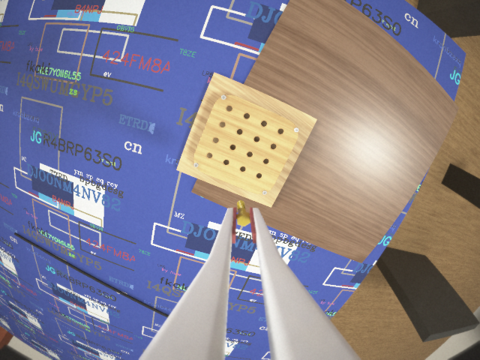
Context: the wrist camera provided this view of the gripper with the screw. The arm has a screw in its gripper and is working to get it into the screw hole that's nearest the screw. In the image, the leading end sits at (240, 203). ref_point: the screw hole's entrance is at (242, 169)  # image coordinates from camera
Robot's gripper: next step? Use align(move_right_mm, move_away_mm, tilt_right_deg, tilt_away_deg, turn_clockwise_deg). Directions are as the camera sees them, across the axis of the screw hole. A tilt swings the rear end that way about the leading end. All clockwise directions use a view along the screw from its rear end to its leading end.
align(2.3, 2.8, -5, -1, 0)
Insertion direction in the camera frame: [0.00, -0.37, 0.93]
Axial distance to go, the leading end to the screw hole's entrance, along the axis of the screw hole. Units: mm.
Can't tell exactly at this size: roughly 60 to 84 mm. A closer look would help.
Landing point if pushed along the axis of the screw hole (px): (240, 166)
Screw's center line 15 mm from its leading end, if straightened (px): (240, 214)
